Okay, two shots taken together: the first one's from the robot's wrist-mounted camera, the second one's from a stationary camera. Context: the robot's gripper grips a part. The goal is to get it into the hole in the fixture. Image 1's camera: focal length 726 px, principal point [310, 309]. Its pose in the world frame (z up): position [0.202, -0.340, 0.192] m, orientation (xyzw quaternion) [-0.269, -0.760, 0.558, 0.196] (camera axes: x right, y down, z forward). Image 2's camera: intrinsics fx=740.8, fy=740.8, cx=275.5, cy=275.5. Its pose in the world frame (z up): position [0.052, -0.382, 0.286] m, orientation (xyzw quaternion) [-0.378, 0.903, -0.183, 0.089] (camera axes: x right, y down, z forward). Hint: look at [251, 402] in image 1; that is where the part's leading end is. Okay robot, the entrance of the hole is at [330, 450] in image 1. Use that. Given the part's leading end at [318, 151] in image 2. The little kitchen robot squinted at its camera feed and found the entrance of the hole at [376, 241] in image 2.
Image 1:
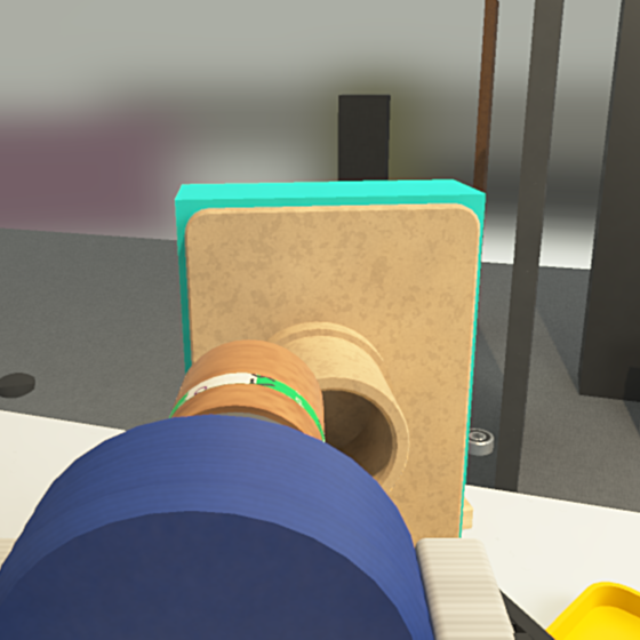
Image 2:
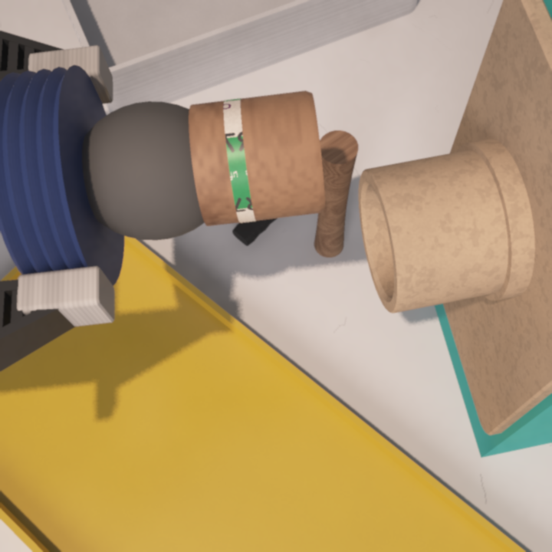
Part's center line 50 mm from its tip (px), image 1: [226, 555]
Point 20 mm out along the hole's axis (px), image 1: [342, 494]
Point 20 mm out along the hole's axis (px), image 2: [304, 255]
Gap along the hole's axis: 12.4 mm
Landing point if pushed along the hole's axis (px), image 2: [365, 143]
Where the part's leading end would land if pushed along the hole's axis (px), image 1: [250, 380]

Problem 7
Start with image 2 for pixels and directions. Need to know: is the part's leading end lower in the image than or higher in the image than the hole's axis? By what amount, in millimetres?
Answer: Higher, 26.0 mm

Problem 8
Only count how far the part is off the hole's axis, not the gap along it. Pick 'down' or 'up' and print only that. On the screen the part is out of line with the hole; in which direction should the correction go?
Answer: down

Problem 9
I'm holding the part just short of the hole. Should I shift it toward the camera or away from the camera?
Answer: I should shift it away from the camera.

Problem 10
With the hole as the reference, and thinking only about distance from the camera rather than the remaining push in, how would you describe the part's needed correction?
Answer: Further from the camera

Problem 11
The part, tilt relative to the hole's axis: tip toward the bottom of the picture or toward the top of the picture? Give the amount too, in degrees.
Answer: Down, 3.9°

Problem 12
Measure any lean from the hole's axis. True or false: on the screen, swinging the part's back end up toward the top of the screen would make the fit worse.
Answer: True

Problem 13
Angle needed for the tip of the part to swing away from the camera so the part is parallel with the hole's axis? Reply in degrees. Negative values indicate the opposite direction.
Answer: 5.4

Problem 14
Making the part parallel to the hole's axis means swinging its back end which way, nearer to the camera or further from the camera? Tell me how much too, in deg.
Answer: Nearer, 5.4°
